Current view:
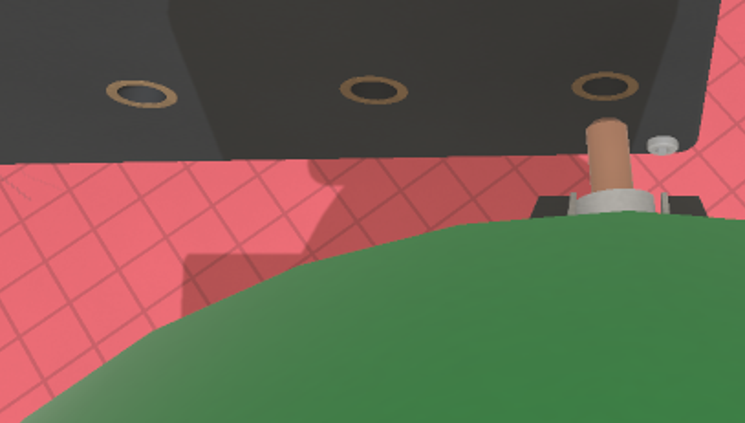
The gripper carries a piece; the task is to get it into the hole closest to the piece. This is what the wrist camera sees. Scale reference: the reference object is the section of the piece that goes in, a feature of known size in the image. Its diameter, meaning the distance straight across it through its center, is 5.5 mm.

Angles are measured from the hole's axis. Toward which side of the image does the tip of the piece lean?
Left

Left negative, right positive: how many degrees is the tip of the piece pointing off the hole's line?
-4°
